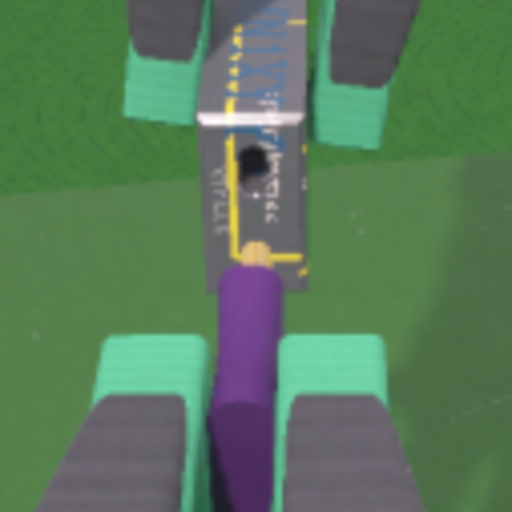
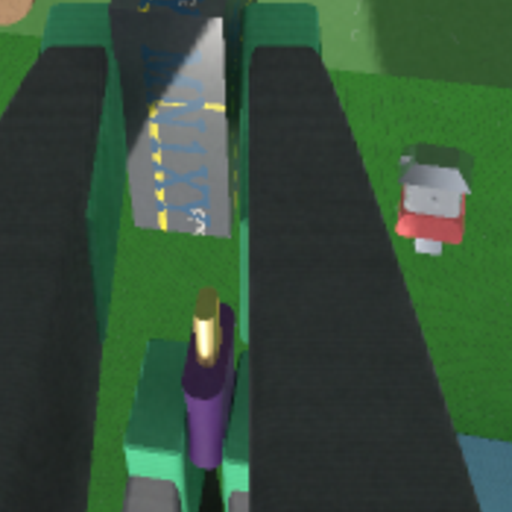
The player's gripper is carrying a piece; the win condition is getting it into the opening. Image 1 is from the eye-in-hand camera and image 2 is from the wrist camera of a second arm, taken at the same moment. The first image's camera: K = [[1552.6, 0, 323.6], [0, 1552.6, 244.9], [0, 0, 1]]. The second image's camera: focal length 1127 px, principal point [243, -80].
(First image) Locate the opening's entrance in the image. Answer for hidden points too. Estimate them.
[253, 172]
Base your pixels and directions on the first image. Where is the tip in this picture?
[256, 264]
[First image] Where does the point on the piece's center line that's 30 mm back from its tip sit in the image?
[244, 462]
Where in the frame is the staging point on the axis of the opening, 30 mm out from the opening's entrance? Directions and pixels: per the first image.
[242, 329]
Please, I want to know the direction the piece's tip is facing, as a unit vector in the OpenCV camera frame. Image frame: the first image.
[0.00, -0.55, 0.83]
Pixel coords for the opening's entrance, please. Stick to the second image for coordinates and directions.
[194, 191]
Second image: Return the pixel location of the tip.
[206, 303]
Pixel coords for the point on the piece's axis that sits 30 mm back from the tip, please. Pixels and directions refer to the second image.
[213, 414]
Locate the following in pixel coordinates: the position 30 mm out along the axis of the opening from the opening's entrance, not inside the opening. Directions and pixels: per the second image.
[203, 322]
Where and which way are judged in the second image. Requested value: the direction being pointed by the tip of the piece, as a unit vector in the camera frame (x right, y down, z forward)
[-0.02, -0.78, -0.62]
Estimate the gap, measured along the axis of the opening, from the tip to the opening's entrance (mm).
22 mm
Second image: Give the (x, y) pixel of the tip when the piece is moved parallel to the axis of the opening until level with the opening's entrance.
[200, 205]
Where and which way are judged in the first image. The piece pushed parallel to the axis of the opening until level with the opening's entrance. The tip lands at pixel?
[263, 155]
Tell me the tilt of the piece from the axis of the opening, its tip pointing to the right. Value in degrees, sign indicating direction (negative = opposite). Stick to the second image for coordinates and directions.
0
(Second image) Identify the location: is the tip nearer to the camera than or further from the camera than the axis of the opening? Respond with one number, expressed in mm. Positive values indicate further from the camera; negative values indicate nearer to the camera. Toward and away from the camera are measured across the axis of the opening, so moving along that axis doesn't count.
-2
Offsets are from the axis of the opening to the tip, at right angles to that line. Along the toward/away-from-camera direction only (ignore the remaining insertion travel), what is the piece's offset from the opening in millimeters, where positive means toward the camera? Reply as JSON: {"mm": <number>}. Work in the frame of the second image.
{"mm": 2}
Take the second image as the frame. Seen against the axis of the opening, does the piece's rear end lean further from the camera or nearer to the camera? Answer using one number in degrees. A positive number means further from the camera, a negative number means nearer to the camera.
0
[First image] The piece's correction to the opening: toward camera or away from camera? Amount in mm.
Away from camera, 2 mm.
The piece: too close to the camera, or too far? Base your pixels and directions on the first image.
Too close
